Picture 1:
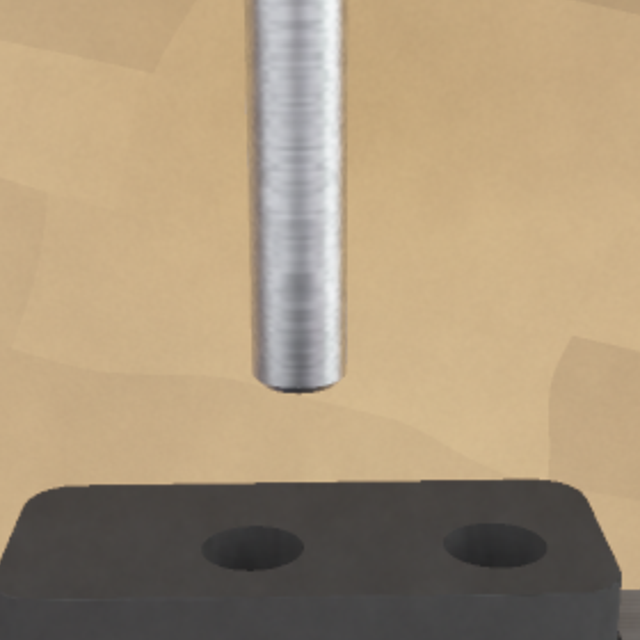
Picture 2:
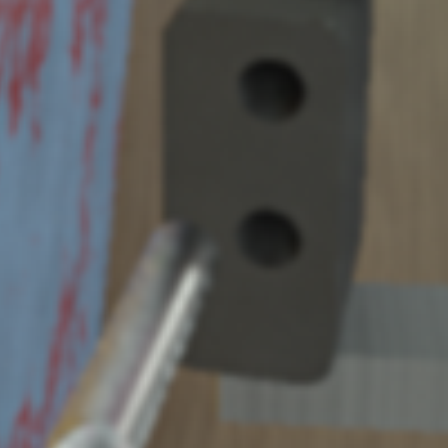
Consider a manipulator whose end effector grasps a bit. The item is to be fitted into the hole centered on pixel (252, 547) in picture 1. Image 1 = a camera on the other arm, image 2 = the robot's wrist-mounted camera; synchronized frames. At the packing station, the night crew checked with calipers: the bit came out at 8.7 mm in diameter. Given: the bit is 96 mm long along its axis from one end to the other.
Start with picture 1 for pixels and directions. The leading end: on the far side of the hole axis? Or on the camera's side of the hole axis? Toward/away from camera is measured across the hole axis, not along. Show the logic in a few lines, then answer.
Picture 1: leading end at (299, 380), hole at (252, 547)
Picture 2: leading end at (185, 249), hole at (268, 239)
Let g be the gap along the axis, d the offset away from picture 1's camera, and s the offset to the right in picture 1
s ≈ 4.6 mm
In picture 1 it looks 15.2 mm out along the axis: 0.9 g + 0.44 d - 0.01 s = 15.2
In picture 2 it looks -9.3 mm across the axis (right is positive): -0.95 d - 0.31 s = -9.3
Solving: g = 12.9 mm, d = 8.3 mm
So: Far side

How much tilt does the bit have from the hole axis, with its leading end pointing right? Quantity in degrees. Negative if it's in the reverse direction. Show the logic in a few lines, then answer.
Leading end at (299, 380)
30 mm back along its center line: (296, 45)
If it were straight, that would be at (293, 45)
The difference has a component of 2.5 px right
At about 11.86 px/mm, that's 2.5 / 11.86 = 0.2 mm
Its back end leans asin(0.2 / 30) = 0° that way
So: 0

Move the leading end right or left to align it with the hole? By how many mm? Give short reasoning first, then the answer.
Leading end at (299, 380), hole at (252, 547)
Gap along the axis ≈ 12.9 mm
Pushed straight in, it lands at (301, 508)
Its miss has a component of 49.5 px right
Scale that way ≈ 10.83 px/mm
Offset = 49.5 / 10.83 = 4.6 mm
So: Left, 4.6 mm
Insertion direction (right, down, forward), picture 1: [0.03, 0.94, 0.35]
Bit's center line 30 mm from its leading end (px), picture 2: (123, 384)
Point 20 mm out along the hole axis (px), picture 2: (239, 317)
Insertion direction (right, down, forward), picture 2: [0.25, -0.32, 0.91]
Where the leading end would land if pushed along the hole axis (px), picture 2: (207, 203)
